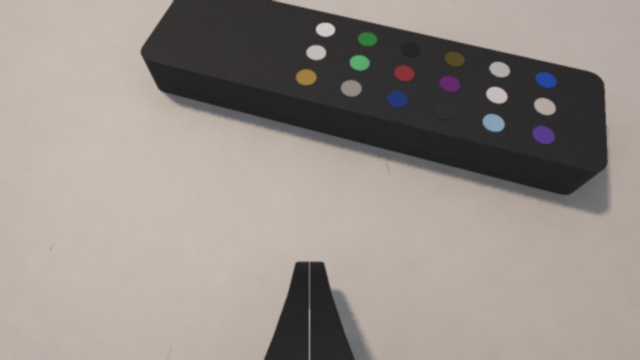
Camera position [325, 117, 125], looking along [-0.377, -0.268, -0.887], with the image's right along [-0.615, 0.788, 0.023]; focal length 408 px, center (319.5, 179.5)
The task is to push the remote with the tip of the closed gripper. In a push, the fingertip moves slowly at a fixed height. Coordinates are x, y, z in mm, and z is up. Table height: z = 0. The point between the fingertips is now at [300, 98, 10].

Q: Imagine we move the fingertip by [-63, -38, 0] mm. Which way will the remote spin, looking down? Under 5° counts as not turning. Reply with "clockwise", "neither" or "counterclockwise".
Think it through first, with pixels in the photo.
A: The push goes from [309, 267] to [335, 71].
In the photo, it goes mostly up.
The center of mass is at [367, 82]. Projected to the push's height, it's at [368, 78].
The push's line passes left of the center of mass.
Pushing up, left of the center of mass, turns it clockwise.
Answer: clockwise
